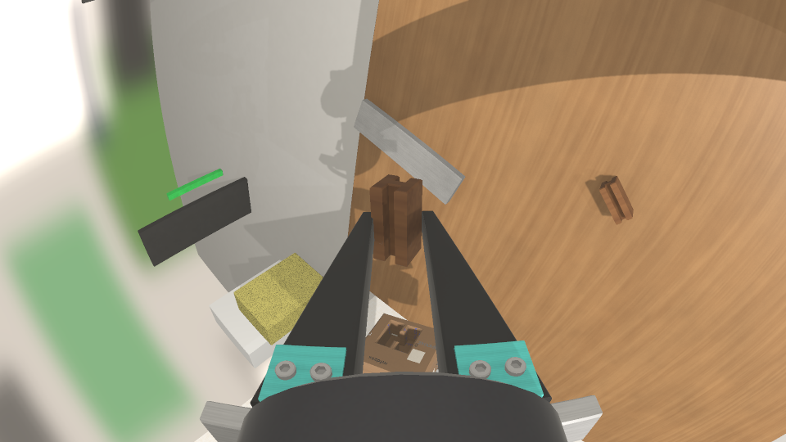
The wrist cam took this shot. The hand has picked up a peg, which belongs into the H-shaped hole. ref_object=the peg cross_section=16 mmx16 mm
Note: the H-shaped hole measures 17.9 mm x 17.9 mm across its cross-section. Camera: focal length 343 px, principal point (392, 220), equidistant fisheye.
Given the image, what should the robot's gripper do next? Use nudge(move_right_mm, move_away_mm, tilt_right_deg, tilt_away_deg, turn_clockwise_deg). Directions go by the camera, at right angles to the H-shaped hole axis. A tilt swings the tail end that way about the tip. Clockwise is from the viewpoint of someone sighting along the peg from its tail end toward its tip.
nudge(0.0, 0.4, 0, 0, 0)
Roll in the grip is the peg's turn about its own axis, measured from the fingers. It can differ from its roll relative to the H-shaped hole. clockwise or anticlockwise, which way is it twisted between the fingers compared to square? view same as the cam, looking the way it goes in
clockwise
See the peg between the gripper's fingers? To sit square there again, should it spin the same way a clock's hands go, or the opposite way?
It should spin the opposite way to a clock's hands, by 25°.
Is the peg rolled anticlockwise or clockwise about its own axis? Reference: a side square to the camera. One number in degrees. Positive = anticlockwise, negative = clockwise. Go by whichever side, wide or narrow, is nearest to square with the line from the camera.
-25
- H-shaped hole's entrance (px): (399, 336)
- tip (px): (397, 254)
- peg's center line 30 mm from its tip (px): (396, 192)
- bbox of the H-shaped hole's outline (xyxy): [377, 321, 420, 351]
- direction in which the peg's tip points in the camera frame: [0.02, 0.88, 0.47]
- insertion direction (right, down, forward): [0.02, 0.88, 0.47]
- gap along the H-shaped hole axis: 53 mm
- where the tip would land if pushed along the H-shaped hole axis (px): (399, 336)
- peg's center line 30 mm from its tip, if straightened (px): (396, 192)
